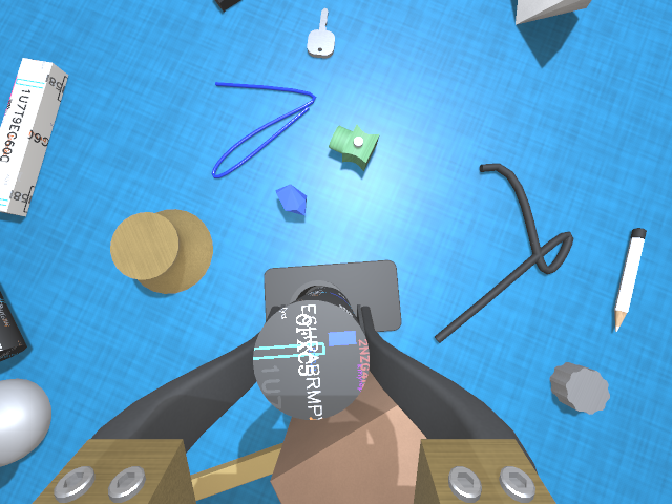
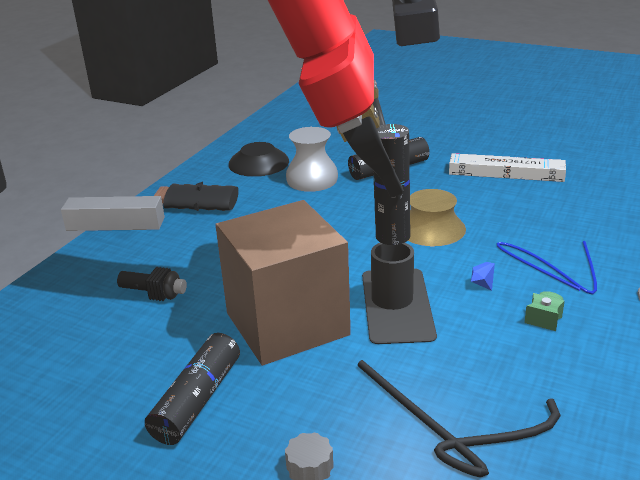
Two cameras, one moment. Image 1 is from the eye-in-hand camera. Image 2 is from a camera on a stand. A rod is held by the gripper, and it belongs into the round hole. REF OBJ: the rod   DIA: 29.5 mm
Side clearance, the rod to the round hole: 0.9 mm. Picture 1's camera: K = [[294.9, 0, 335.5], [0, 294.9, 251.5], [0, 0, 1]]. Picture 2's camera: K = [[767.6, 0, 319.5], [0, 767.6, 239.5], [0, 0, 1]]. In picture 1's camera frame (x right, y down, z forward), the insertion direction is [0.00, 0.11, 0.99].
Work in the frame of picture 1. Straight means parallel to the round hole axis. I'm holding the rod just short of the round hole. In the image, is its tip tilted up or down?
Up

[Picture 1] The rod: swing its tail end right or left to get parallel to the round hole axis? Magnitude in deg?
0°

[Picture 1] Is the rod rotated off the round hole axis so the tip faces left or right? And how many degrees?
0°

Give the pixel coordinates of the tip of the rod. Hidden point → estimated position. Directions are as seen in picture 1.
(325, 312)

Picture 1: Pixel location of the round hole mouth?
(318, 309)

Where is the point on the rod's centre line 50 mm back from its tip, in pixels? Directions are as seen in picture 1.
(321, 327)

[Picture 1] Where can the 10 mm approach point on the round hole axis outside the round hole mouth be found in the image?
(317, 311)

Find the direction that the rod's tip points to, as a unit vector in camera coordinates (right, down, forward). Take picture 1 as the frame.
[0.00, 0.08, 1.00]

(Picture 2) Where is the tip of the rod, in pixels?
(393, 236)

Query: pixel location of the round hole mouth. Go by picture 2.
(392, 251)

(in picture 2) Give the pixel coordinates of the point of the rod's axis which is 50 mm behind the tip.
(391, 183)

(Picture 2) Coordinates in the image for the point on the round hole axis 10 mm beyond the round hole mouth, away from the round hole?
(392, 241)

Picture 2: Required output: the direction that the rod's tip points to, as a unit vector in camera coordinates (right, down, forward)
[0.07, 0.85, 0.52]

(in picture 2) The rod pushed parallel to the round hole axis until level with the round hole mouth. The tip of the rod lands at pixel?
(392, 255)

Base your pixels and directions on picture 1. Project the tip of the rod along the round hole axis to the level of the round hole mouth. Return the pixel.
(326, 309)

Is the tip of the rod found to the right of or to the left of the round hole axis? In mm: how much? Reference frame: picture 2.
0 mm
